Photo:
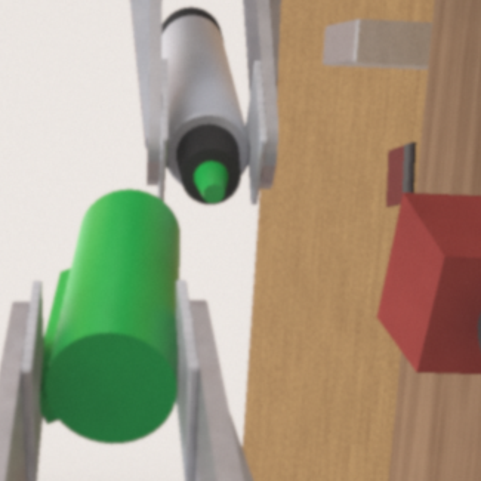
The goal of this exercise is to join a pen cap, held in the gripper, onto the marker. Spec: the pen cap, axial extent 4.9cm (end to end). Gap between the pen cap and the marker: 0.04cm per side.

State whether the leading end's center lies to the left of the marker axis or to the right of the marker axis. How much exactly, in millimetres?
15.5 mm left
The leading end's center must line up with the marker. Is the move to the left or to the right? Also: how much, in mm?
15.5 mm right
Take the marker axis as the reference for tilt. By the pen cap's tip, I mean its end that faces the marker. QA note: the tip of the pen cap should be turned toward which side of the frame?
Left
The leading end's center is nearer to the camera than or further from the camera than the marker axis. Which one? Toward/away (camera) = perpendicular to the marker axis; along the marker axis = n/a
Nearer
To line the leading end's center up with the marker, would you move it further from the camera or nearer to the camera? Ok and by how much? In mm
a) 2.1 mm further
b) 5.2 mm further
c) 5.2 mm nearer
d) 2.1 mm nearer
a
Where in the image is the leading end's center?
[130, 235]
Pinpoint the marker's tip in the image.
[213, 194]
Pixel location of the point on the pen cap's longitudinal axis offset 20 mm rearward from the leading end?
[123, 288]
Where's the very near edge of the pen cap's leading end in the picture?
[126, 188]
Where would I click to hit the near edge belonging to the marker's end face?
[213, 184]
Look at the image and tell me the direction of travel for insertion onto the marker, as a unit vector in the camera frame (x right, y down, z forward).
[0.03, -0.46, 0.89]
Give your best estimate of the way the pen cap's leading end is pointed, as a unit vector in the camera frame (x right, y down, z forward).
[0.07, -0.46, 0.88]
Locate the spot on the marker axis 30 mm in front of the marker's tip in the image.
[223, 262]
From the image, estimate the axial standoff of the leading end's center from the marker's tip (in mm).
21.3
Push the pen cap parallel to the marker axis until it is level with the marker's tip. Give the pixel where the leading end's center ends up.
[131, 189]
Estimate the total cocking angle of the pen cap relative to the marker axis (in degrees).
2
